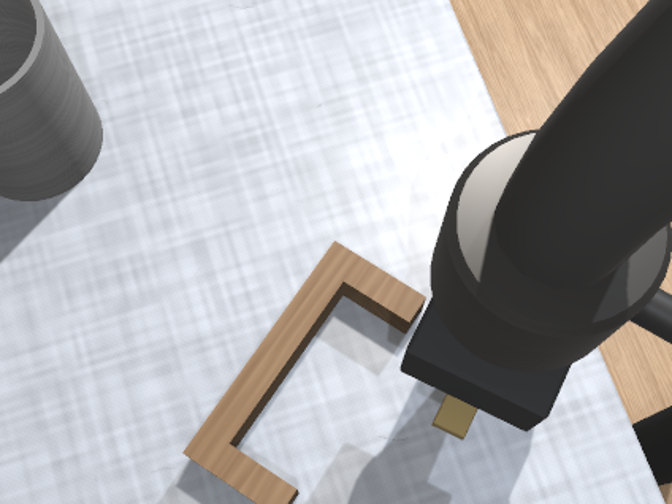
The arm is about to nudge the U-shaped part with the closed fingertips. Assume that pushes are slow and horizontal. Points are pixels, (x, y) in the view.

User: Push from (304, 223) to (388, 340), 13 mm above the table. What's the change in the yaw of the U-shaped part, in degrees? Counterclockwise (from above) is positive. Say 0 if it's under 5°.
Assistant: -35
